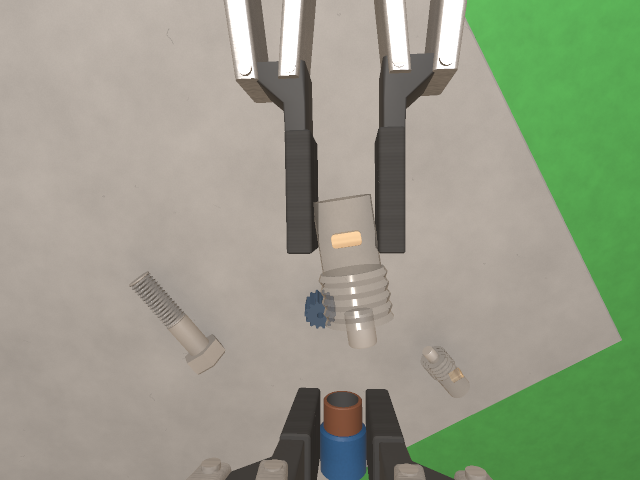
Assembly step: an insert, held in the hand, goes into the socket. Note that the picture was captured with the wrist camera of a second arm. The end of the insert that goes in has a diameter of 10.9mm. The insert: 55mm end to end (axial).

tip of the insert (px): [363, 343]
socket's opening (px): [342, 399]
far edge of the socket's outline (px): [343, 391]
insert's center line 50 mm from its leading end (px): [343, 213]
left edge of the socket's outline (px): [326, 398]
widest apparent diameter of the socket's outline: 32 px
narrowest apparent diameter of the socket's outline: 15 px
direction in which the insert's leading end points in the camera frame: [0.15, 0.99, 0.05]
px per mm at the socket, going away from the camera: 1.2
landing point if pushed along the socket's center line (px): [363, 400]
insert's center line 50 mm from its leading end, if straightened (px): [362, 211]
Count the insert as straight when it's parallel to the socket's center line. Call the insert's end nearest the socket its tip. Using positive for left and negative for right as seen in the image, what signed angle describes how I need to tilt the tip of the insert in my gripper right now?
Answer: 8.0°
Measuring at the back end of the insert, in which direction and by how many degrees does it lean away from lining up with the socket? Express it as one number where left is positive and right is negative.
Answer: +8.0°
